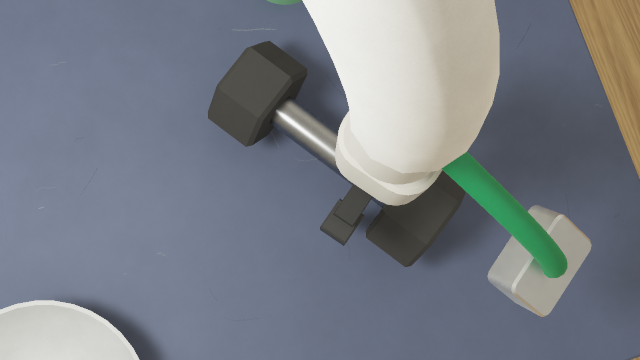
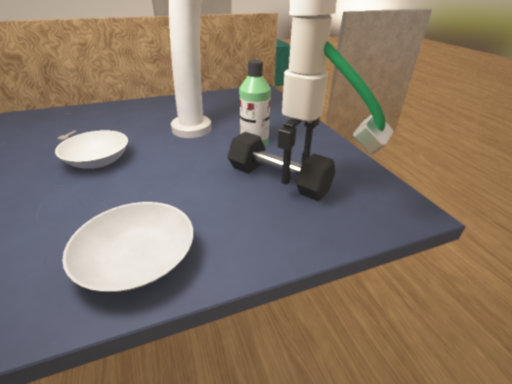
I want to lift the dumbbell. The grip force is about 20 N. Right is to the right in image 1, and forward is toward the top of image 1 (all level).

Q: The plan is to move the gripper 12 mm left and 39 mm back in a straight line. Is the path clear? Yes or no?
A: No
